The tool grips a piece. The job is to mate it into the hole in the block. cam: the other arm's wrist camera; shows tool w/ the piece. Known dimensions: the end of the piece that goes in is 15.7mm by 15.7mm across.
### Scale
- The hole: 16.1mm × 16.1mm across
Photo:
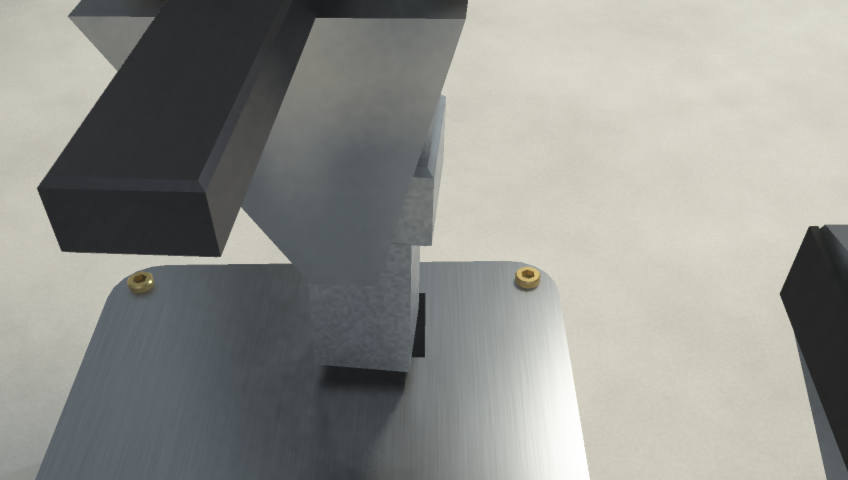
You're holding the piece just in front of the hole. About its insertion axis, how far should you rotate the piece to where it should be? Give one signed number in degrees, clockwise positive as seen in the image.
-5°
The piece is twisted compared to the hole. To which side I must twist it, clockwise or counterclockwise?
Counterclockwise
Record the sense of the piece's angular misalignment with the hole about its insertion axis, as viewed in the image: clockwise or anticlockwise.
clockwise
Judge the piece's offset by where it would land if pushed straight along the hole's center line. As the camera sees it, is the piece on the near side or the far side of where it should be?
the near side
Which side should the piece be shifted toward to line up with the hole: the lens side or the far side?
the far side
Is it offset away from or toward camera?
Toward
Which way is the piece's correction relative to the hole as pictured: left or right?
Right
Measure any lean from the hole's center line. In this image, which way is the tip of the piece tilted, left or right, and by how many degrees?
Left, 2 degrees
